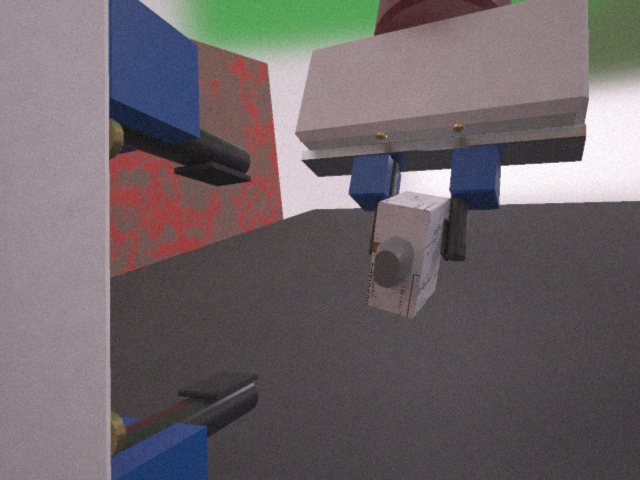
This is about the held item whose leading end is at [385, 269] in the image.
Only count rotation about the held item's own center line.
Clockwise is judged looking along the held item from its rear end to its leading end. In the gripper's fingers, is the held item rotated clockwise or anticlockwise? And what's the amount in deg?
Anticlockwise, 11.0°
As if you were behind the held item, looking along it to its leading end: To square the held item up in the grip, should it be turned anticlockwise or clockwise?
Clockwise
